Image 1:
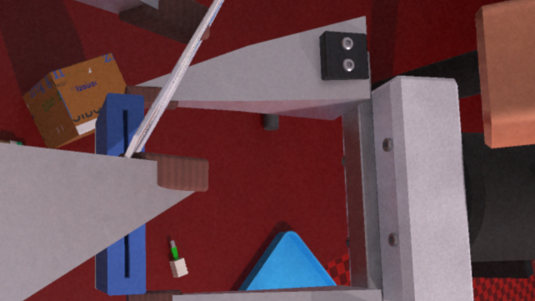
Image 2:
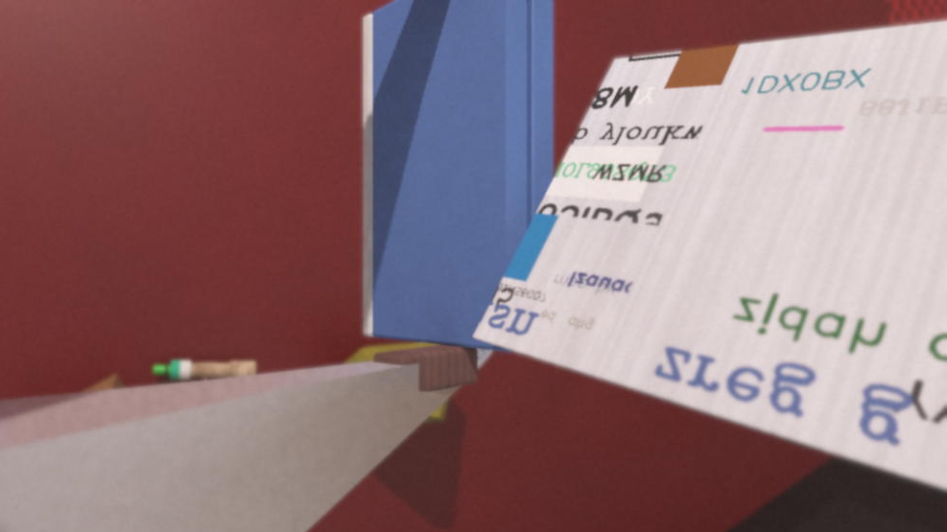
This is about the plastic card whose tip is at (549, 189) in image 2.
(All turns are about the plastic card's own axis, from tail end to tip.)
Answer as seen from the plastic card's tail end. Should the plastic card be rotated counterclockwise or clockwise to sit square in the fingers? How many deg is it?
Counterclockwise, 30°
